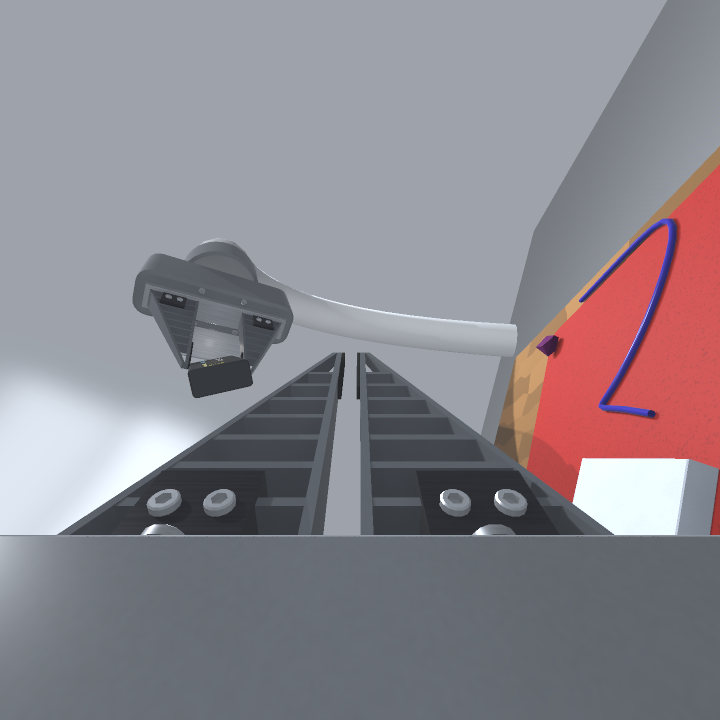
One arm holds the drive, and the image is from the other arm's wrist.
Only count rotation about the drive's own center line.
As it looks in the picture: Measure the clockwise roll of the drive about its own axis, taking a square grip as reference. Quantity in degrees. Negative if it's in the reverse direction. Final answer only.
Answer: -23
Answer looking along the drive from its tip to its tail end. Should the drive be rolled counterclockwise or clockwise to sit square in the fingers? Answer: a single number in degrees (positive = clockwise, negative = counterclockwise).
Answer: 23
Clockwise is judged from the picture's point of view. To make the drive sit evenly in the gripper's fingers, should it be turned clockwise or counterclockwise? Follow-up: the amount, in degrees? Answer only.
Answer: Clockwise, 23°
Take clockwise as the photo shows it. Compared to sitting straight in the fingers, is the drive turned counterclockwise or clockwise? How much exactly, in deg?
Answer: Counterclockwise, 23°
